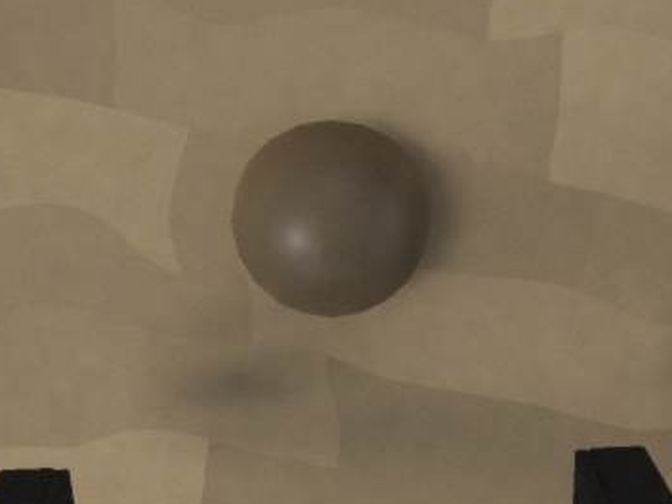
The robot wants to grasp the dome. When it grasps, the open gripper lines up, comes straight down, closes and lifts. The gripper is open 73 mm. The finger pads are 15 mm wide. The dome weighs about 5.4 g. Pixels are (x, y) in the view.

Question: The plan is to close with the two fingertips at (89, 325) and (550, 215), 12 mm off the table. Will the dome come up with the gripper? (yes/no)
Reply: no
